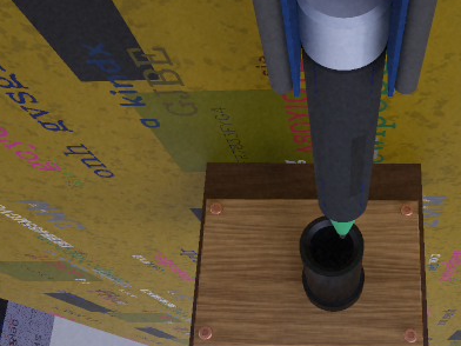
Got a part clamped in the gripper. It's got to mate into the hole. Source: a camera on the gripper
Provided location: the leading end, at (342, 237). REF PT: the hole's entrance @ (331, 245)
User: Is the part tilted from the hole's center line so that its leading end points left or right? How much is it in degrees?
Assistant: Right, 0.1°

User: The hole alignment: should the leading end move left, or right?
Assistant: Left

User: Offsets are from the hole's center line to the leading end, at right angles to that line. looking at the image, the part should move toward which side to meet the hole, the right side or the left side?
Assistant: the left side

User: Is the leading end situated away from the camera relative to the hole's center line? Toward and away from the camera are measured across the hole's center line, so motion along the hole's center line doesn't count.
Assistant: Yes

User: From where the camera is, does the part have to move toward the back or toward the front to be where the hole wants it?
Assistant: front
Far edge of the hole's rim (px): (331, 224)
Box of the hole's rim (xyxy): [309, 224, 353, 266]
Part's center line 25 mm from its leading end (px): (342, 210)
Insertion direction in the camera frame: [0.02, 0.31, 0.95]
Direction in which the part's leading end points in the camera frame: [0.02, 0.31, 0.95]
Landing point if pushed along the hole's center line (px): (342, 238)
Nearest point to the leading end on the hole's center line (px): (331, 243)
